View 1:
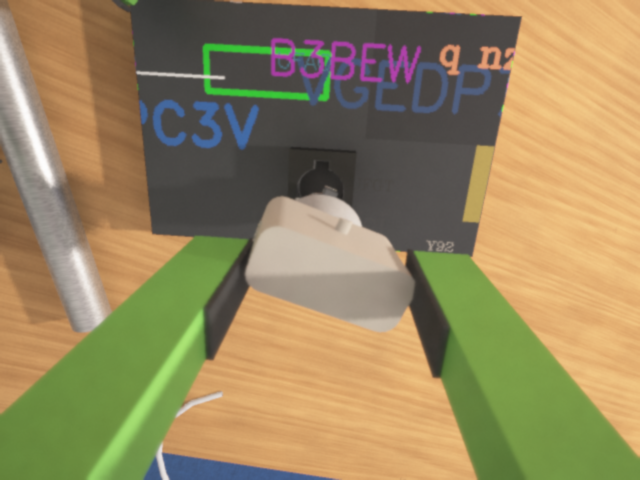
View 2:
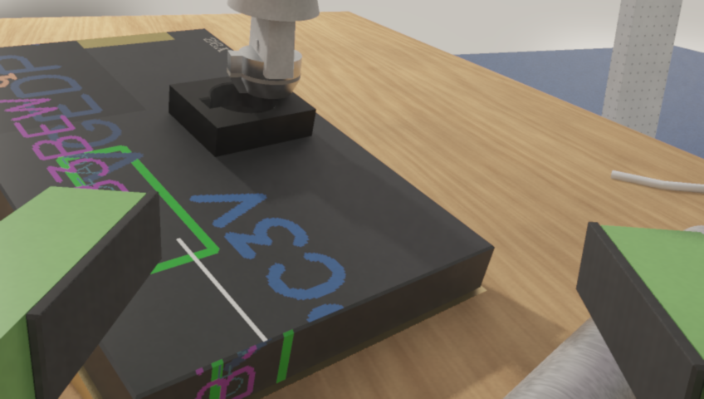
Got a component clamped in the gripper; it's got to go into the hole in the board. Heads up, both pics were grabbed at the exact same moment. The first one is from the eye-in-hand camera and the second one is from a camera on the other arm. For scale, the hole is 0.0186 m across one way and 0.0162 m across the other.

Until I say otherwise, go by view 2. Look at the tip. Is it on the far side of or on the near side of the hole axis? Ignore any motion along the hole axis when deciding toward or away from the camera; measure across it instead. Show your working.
View 2: tip at [268, 90], hole at [243, 97]
View 1: tip at [318, 211], hole at [320, 191]
Let g be the gap along the axis, d the offset away from view 2's camera, and s the offset to the right in view 2
s ≈ 5.9 mm
In view 2 it looks 2.3 mm out along the axis: 0.9 g + 0.43 d - 0.01 s = 2.3
In view 1 it looks 0.8 mm across the axis (right is positive): 0.9 d - 0.44 s = 0.8
Solving: g = 0.8 mm, d = 3.8 mm
Final answer: Far side

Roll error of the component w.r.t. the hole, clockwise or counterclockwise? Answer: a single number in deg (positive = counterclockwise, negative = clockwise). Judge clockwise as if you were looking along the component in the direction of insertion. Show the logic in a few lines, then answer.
Across its tip, its midline runs from [242, 91] to [294, 90]
Matched to the hole, that would run from [245, 94] to [290, 87]
So it's rolled about 20° clockwise
Final answer: -20

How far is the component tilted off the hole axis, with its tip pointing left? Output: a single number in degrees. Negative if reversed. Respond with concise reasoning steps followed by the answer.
Tip at [268, 90]
20 mm back along its center line: [273, 10]
If it were straight, that would be at [278, 13]
The difference has a component of 5.0 px left
At about 4.28 px/mm, that's 5.0 / 4.28 = 1.2 mm
Its rear end leans asin(1.2 / 20) = 3° that way, so its tip points right
Final answer: -3

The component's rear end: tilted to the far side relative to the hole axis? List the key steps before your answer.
If it were straight, the component would be seen about 65° from end-on
It's seen about 70° from end-on
Its rear end leans 70 - 65 = 5° to the far side, so its tip points to the near side
Final answer: Yes
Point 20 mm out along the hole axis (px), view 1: [317, 206]
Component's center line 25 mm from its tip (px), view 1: [323, 235]
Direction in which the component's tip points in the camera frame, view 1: [-0.06, -0.35, 0.94]
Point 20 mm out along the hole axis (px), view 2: [251, 18]
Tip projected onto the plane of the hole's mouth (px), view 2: [268, 93]
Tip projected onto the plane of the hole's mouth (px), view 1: [318, 210]

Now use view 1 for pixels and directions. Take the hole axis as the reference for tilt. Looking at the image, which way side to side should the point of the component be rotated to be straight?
Right

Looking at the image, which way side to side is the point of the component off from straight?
Left
